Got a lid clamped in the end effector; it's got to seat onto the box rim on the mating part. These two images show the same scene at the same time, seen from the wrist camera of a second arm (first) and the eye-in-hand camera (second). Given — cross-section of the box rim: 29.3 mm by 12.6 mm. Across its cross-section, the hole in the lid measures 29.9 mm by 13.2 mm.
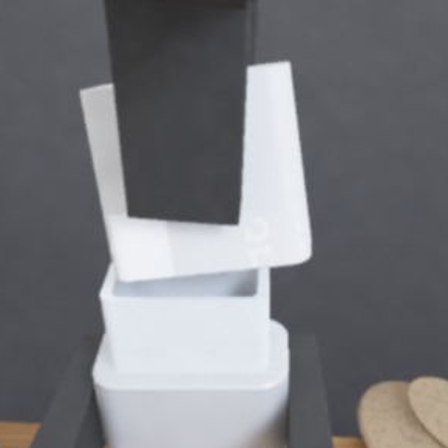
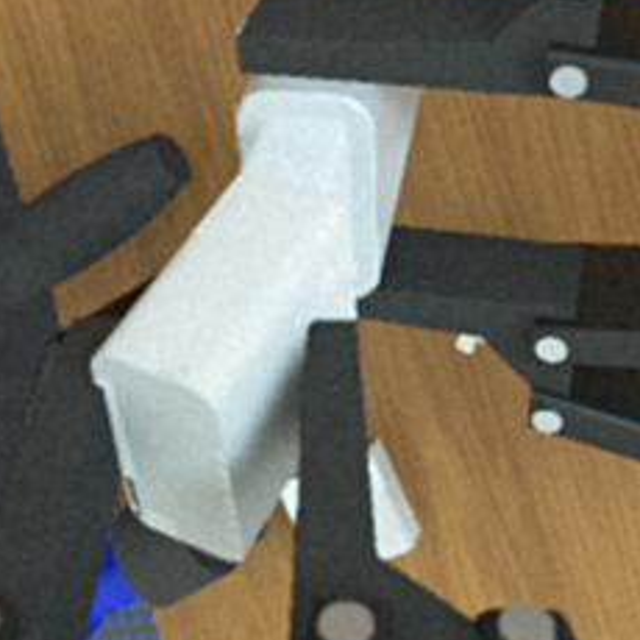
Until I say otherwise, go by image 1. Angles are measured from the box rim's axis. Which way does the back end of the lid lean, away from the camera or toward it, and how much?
Away from the camera, 18 degrees.
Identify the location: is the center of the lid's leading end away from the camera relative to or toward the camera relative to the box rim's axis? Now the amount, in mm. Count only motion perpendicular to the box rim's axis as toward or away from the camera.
Toward, 4.5 mm
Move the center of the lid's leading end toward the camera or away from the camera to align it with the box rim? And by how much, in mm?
Away, 4.5 mm
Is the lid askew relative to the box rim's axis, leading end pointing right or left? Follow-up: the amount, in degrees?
Right, 5°
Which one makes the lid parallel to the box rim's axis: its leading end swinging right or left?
Left
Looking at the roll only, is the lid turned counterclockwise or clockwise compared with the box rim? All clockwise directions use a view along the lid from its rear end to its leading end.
Clockwise
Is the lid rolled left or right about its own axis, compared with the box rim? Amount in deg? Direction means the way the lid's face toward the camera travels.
Left, 2°
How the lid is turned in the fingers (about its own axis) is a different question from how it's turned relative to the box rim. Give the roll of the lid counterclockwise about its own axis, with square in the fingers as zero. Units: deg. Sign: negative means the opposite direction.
3
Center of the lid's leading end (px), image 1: (216, 258)
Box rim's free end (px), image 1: (187, 278)
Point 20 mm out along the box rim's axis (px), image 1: (179, 181)
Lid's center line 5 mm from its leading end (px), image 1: (211, 230)
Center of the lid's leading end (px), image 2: (299, 276)
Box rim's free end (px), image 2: (285, 275)
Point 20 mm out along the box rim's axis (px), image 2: (251, 379)
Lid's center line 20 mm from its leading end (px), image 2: (220, 391)
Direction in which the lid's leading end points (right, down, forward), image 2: [0.45, -0.60, 0.66]
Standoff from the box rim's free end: 6.9 mm
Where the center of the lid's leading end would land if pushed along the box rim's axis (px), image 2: (310, 243)
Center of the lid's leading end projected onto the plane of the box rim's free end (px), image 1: (217, 291)
